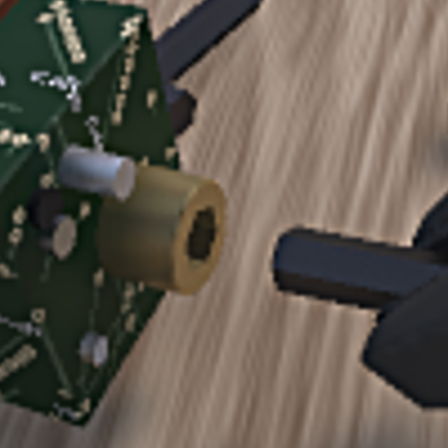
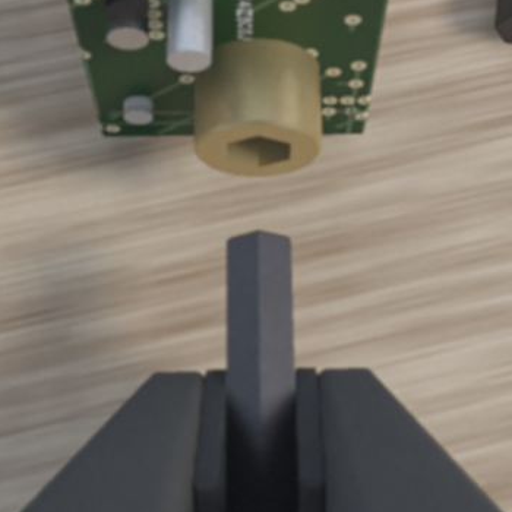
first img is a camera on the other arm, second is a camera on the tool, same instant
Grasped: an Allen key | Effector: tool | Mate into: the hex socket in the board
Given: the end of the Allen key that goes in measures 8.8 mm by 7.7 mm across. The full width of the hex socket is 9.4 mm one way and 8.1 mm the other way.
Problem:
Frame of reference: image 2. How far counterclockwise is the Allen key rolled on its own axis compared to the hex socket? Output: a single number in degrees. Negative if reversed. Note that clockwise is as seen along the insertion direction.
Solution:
2
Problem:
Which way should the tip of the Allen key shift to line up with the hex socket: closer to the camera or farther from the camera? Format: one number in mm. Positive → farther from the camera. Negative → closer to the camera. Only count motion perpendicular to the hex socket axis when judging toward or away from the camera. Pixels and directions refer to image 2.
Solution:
0.0
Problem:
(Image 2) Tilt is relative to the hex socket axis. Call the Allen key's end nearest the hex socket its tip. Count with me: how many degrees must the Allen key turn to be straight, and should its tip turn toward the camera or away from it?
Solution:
3 degrees, toward the camera.
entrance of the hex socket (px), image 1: [201, 238]
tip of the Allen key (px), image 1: [282, 257]
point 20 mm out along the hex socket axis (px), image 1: [339, 271]
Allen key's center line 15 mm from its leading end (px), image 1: [390, 279]
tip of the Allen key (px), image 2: [259, 242]
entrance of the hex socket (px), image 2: [258, 151]
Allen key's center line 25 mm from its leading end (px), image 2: [261, 456]
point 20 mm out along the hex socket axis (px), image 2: [259, 307]
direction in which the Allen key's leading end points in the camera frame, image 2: [-0.02, -0.85, 0.53]
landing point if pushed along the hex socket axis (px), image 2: [258, 151]
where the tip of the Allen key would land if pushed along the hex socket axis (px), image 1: [201, 237]
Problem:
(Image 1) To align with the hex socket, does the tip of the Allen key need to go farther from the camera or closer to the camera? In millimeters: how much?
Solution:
0.0 mm
